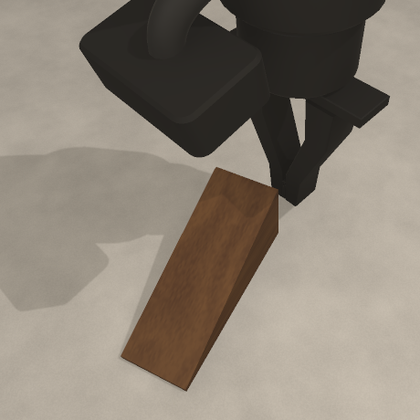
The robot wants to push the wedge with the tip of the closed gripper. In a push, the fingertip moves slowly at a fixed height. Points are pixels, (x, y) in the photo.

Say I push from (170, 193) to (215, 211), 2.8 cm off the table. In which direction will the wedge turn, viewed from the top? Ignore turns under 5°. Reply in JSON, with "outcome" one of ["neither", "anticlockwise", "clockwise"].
{"outcome": "clockwise"}
